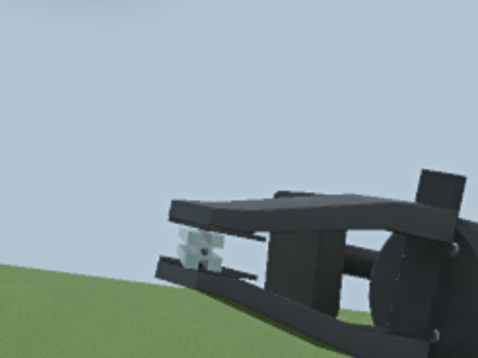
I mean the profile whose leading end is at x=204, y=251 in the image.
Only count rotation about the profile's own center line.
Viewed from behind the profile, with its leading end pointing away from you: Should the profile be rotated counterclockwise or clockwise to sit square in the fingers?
counterclockwise

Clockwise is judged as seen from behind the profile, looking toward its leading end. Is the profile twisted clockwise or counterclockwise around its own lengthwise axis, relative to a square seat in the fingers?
clockwise
